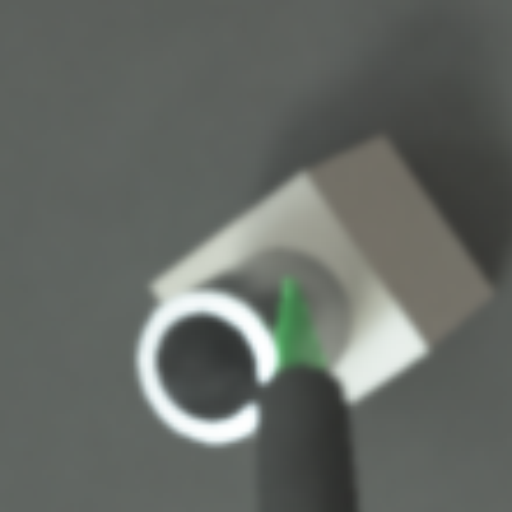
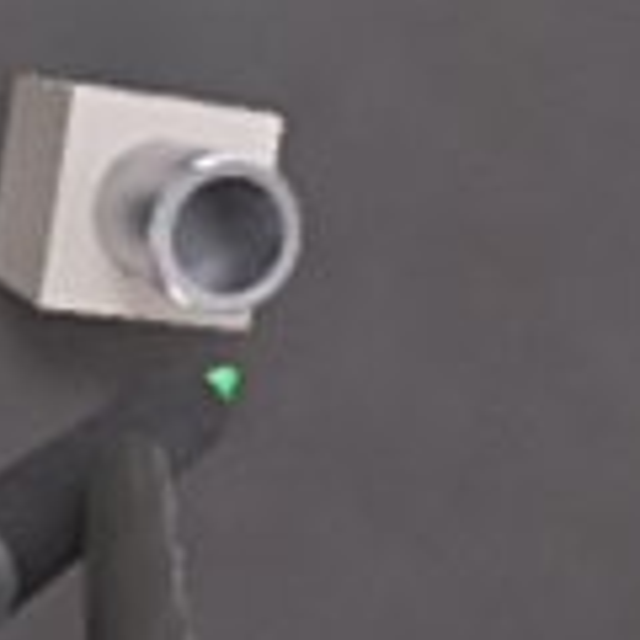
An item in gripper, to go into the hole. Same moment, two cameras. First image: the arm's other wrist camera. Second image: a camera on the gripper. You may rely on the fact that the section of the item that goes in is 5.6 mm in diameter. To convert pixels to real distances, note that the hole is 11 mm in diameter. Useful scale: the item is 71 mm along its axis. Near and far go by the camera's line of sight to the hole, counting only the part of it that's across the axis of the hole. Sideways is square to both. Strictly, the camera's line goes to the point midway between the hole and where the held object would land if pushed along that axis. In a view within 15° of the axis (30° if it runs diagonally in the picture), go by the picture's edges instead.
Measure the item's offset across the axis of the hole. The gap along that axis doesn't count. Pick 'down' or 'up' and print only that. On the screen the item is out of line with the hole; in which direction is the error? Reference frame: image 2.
down

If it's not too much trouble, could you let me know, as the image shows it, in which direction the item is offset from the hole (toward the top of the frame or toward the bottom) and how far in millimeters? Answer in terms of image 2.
Toward the bottom of the frame, 11 mm

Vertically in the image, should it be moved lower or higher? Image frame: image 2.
Higher

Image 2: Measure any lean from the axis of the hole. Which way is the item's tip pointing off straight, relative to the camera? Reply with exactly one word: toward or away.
away

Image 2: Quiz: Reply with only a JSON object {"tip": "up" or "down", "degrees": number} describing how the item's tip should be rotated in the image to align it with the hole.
{"tip": "down", "degrees": 12.9}

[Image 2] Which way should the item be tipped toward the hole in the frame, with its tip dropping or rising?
dropping
